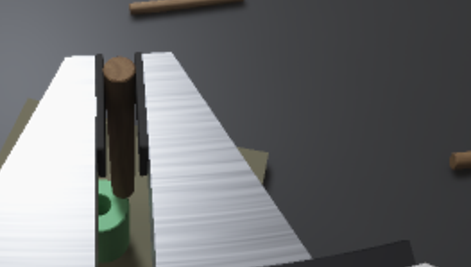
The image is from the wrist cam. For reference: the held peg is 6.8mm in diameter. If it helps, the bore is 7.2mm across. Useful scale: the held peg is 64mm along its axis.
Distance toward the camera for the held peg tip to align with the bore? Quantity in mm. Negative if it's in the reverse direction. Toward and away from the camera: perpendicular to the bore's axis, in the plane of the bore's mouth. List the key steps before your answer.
Leading end at x=123, y=188, bore at x=99, y=204
Gap along the axis ≈ 2.0 mm
Pushed straight in, it lands at x=123, y=191
Its miss has a component of 11.2 px away from the camera
Scale that way ≈ 2.93 px/mm
Offset = 11.2 / 2.93 = 3.8 mm
So: 3.8

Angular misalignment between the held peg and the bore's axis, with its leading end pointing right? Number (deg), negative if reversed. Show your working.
Leading end at x=123, y=188
50 mm back along its center line: x=120, y=102
If it were straight, that would be at x=119, y=97
The difference has a component of 0.0 px right
At about 4.37 px/mm, that's 0.0 / 4.37 = 0.0 mm
Its top leans asin(0.0 / 50) = 0° that way
So: 0
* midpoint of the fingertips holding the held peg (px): x=119, y=69
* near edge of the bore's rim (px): x=99, y=215
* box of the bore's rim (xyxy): [87, 194, 111, 215]
